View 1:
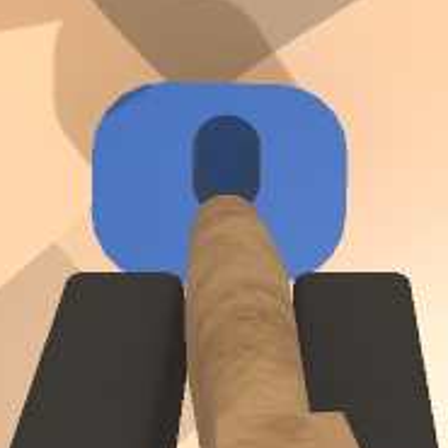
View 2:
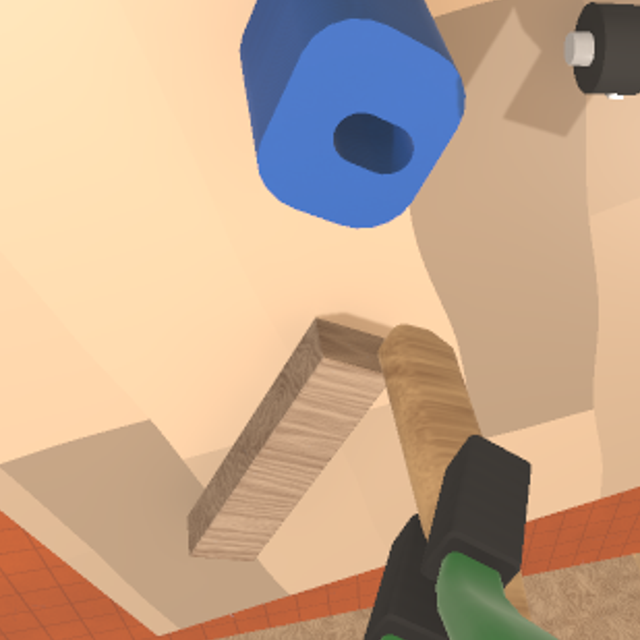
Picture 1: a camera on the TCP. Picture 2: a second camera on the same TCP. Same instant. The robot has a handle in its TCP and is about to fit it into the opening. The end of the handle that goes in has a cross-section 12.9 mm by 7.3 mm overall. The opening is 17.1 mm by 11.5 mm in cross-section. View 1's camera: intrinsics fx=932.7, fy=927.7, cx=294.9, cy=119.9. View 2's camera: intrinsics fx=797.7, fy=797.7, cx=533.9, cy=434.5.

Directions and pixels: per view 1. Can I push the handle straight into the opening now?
Not yet. Shift the handle 4.7 mm toward the top of the picture. Then push it straight in.

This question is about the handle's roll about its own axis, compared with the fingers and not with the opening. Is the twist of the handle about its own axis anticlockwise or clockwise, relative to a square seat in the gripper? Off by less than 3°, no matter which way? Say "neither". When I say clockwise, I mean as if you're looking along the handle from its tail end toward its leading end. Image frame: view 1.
neither
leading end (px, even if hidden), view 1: (226, 250)
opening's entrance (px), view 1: (226, 164)
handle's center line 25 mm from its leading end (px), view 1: (233, 296)
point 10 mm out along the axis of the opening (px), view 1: (226, 169)
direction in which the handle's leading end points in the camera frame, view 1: [-0.10, -0.01, 1.00]
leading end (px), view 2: (411, 336)
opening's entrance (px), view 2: (374, 144)
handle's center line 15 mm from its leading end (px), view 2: (432, 408)
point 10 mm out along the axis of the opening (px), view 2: (383, 172)
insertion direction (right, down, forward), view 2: [-0.29, -0.76, 0.57]
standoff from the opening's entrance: 57.9 mm
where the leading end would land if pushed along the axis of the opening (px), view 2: (353, 136)
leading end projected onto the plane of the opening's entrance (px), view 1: (227, 192)

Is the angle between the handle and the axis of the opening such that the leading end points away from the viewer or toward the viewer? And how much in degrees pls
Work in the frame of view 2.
toward, 2°

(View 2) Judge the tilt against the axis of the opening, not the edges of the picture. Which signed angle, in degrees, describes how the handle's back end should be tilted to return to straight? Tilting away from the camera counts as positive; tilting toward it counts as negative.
-2°

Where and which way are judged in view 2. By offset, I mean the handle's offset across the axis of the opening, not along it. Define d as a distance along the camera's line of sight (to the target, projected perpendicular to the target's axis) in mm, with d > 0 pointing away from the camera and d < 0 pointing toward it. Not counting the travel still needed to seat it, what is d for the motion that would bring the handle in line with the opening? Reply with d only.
2.9
